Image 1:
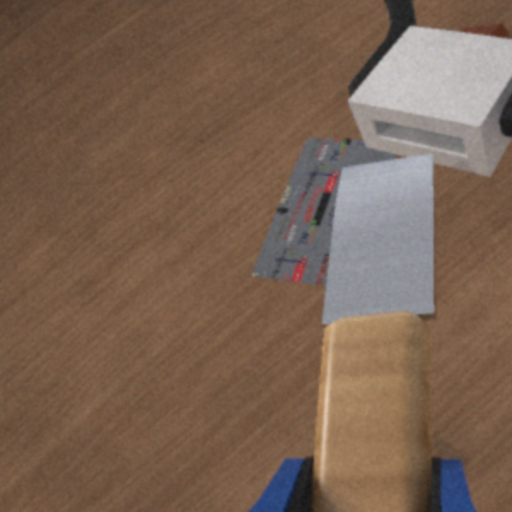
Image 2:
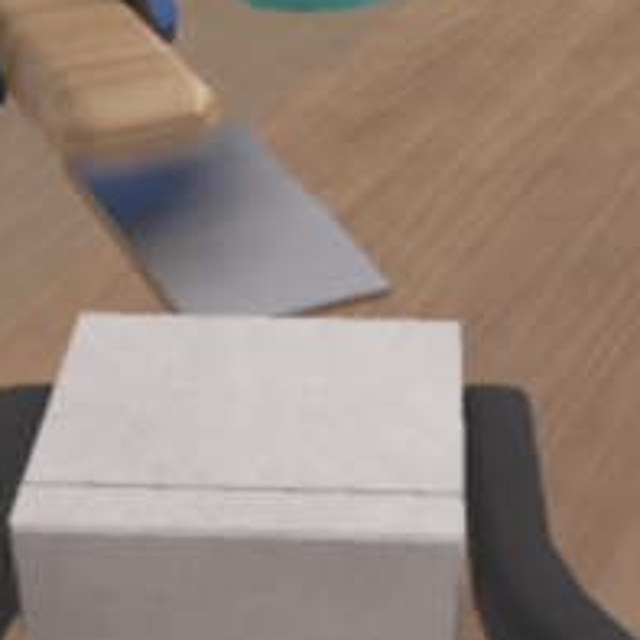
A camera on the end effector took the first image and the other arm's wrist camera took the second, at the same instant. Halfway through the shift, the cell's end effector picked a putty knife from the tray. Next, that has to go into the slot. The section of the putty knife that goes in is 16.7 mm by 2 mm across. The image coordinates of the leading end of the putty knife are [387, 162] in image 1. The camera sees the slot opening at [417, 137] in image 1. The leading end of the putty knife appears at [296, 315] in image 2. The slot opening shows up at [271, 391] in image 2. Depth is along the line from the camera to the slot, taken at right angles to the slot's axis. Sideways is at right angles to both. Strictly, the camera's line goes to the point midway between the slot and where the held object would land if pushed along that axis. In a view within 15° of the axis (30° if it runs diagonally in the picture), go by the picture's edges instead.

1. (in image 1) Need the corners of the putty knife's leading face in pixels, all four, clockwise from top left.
[342, 167], [432, 153], [433, 157], [344, 171]
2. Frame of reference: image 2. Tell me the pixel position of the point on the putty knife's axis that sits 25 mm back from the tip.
[179, 179]
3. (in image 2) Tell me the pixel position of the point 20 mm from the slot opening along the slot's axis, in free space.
[291, 259]
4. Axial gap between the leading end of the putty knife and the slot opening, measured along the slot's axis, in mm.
8.3 mm
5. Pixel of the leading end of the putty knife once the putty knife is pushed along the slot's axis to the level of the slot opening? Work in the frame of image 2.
[288, 374]
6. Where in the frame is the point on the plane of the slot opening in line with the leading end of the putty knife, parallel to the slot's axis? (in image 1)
[409, 130]
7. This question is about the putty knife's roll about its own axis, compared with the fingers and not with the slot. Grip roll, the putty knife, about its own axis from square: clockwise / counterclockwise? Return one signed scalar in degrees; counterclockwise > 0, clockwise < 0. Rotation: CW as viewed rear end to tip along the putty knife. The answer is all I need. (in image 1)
10.2
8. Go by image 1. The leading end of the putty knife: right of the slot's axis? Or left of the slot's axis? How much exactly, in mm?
1.9 mm left
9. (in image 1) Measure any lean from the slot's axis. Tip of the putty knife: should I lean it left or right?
Right.
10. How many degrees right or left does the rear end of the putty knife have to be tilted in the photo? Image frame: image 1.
21.7° left.
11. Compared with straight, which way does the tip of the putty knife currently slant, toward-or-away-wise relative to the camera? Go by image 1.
Away from the camera
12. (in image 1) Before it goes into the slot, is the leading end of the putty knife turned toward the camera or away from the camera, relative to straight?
away
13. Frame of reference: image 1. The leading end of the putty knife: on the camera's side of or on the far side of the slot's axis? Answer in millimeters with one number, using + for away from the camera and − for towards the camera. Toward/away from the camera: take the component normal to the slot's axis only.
-0.5
